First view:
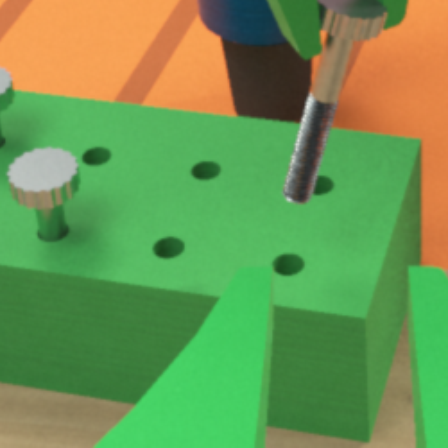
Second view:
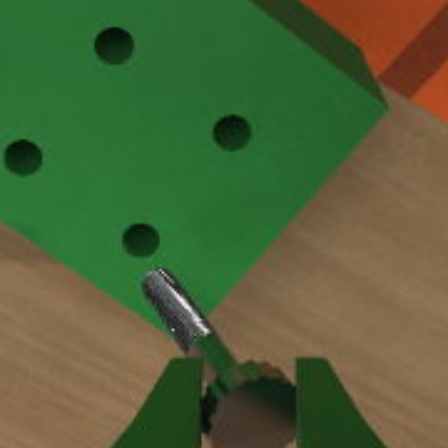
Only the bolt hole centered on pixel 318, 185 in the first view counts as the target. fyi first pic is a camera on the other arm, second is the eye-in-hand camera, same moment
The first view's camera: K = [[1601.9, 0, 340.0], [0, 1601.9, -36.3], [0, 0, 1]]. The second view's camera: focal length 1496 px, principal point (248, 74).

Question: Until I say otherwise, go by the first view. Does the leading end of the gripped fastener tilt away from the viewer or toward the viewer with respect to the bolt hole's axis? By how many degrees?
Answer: 6° toward
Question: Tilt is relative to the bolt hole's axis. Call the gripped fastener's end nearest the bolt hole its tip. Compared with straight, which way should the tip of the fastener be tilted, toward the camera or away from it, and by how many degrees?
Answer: Away from the camera, 6°
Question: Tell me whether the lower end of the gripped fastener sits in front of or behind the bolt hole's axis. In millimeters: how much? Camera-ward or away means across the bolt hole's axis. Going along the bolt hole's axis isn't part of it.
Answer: 16 mm in front
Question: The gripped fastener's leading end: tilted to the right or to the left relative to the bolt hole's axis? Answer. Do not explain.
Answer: left
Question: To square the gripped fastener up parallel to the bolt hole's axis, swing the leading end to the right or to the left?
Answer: right
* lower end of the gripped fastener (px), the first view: (296, 196)
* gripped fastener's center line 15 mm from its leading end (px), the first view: (323, 100)
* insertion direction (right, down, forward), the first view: [0.03, 0.85, 0.53]
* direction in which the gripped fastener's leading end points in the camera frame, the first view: [-0.24, 0.88, 0.41]
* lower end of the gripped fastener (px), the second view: (157, 283)
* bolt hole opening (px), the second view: (232, 133)
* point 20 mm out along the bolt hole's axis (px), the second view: (244, 201)
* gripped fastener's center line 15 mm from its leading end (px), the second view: (203, 346)
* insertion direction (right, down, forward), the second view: [-0.07, -0.32, 0.95]
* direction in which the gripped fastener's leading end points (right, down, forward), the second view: [-0.36, -0.31, 0.88]
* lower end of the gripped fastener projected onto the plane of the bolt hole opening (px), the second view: (156, 240)
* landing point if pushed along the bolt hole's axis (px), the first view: (300, 260)
